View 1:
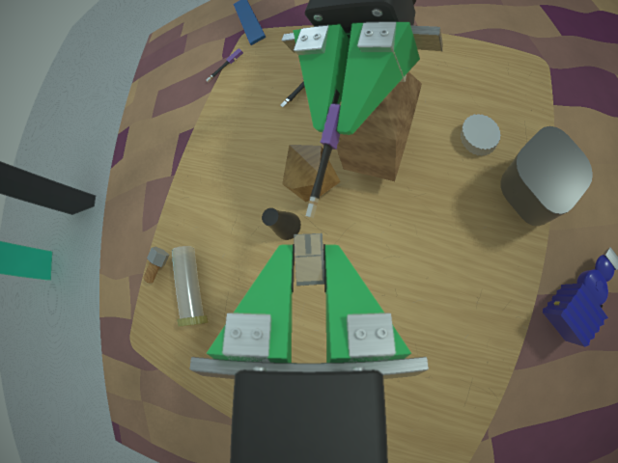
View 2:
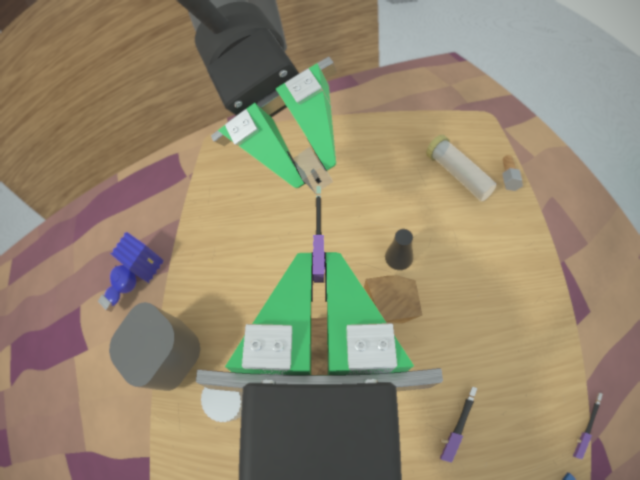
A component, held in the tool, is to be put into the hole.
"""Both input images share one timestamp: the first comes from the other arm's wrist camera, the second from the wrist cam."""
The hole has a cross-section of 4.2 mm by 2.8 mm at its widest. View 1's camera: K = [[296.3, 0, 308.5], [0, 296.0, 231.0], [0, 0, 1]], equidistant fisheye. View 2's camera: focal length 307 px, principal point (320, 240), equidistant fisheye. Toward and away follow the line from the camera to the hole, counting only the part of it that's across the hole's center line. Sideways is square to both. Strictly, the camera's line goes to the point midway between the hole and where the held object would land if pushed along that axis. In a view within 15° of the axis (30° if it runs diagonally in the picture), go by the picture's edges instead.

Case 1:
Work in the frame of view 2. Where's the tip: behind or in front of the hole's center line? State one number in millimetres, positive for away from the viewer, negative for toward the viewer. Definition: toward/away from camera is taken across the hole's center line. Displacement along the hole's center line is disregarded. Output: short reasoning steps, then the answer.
View 2: tip at (318, 188), hole at (318, 180)
View 1: tip at (309, 216), hole at (307, 234)
Let g be the gap along the axis, d the offset away from view 2's camera, and s the offset to the right in view 2
s ≈ -1.8 mm
In view 2 it looks 3.9 mm out along the axis: 0.65 g + 0.76 d + 0.01 s = 3.9
In view 1 it looks 8.3 mm out along the axis: 1.0 g - 0.02 d = 8.3
Solving: g = 8.3 mm, d = -1.9 mm
Final answer: -1.9
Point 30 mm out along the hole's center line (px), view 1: (304, 174)
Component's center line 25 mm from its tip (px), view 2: (318, 222)
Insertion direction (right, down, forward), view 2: [-0.30, -0.71, 0.64]
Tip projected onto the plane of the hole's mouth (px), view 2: (314, 180)
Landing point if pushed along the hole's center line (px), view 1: (310, 233)
